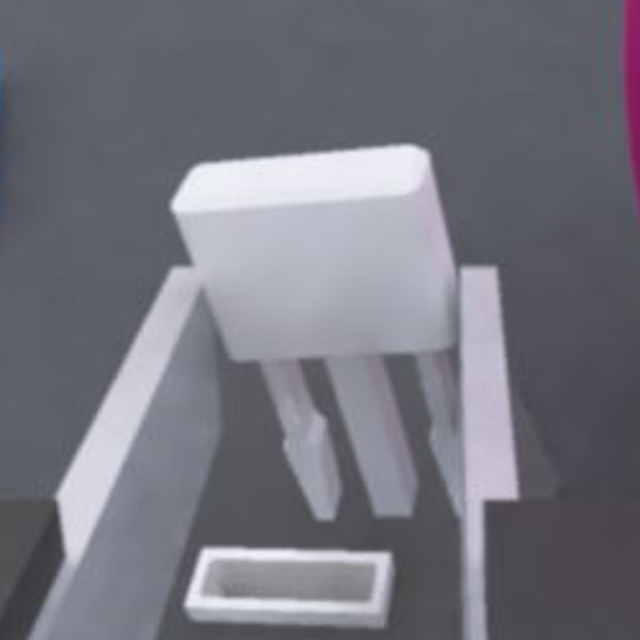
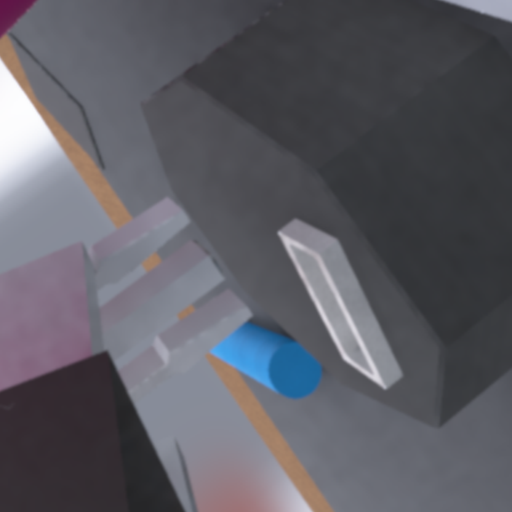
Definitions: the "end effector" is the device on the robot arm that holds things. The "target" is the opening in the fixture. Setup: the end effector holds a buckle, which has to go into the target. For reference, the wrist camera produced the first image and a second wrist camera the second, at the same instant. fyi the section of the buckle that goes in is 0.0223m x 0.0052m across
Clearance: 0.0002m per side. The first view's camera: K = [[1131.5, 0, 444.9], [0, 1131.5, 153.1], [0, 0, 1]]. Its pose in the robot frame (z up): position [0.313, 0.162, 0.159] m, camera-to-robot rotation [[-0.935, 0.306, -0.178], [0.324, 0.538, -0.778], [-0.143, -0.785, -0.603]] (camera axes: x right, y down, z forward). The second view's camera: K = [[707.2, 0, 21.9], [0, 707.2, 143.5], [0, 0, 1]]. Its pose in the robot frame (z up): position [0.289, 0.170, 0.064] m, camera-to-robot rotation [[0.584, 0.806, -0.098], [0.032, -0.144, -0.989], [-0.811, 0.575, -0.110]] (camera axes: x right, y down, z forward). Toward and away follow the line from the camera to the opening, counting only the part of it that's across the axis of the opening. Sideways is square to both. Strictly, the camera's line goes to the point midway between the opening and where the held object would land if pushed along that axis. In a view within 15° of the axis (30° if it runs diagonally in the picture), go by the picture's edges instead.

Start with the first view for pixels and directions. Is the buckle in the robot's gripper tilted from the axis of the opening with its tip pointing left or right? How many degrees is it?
0 degrees
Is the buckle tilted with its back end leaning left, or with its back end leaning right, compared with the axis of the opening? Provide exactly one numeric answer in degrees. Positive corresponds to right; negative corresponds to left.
0
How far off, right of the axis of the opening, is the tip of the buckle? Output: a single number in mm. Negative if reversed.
15.9
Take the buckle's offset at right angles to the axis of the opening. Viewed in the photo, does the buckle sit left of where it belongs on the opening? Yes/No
No
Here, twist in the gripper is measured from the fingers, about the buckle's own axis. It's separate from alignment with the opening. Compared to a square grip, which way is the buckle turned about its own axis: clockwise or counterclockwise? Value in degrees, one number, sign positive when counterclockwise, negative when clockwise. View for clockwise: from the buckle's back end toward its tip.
-8
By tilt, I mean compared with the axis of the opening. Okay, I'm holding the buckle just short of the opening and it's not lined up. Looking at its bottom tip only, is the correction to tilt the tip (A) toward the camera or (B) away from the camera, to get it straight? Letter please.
B
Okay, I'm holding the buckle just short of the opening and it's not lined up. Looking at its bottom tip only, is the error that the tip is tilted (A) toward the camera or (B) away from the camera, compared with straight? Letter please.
A
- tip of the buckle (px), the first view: (398, 501)
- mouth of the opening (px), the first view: (288, 579)
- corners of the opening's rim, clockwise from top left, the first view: (209, 557), (378, 562), (371, 603), (197, 597)
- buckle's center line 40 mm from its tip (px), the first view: (318, 243)
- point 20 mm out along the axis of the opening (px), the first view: (249, 484)
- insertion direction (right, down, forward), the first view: [0.14, 0.79, 0.60]
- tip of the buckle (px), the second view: (210, 257)
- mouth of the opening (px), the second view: (332, 310)
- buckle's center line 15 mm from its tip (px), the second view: (121, 323)
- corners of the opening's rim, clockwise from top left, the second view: (287, 242), (315, 257), (376, 378), (347, 357)
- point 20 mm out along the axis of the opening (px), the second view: (218, 400)
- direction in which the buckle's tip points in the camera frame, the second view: [0.80, -0.60, 0.00]
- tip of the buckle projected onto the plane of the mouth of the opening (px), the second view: (265, 215)
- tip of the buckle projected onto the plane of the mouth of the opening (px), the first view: (410, 546)
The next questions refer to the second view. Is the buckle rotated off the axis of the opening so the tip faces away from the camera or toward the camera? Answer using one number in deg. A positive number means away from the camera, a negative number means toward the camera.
-6
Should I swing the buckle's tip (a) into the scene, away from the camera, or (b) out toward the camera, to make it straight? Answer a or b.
a
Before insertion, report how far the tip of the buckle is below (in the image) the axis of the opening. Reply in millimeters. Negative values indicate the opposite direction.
-14.9
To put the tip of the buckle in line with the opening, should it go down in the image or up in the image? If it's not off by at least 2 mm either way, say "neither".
down
